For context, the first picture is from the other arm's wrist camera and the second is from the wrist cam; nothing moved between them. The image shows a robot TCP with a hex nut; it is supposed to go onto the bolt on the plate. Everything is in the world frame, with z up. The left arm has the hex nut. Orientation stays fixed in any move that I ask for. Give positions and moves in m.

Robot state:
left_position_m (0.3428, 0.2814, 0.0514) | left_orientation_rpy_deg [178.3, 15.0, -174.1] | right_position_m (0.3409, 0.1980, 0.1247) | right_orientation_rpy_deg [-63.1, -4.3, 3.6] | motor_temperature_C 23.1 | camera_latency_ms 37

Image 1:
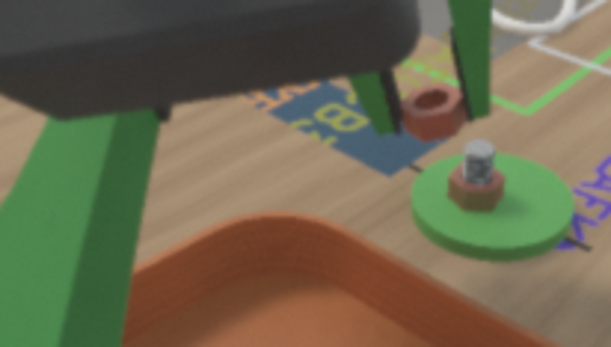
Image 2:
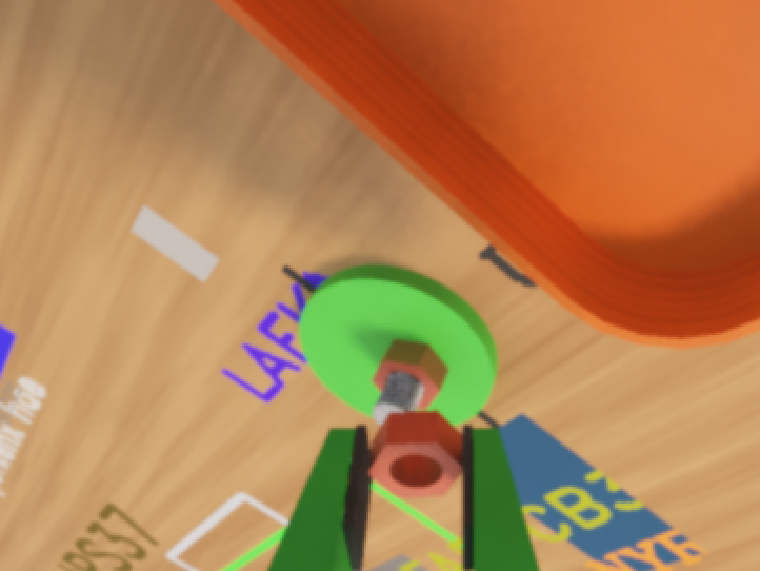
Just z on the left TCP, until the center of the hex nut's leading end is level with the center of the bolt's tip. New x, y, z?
(0.3428, 0.2814, 0.0298)

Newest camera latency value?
37 ms

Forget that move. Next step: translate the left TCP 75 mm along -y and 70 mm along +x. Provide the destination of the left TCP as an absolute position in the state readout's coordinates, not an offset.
(0.4128, 0.2064, 0.0514)
